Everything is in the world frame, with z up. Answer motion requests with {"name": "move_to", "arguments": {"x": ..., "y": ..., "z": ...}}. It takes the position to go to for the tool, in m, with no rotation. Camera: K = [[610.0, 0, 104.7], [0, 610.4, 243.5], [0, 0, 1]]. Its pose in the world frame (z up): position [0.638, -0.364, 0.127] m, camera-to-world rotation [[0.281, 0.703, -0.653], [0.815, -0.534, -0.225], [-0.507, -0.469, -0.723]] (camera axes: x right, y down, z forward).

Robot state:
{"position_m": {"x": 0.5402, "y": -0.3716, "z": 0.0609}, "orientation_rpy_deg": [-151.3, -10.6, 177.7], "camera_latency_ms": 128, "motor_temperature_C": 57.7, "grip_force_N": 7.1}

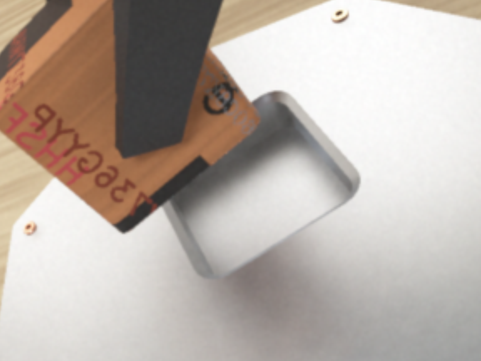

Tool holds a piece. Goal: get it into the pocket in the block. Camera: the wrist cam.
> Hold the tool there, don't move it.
{"name": "move_to", "arguments": {"x": 0.5402, "y": -0.3716, "z": 0.0609}}

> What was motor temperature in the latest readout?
57.7 C
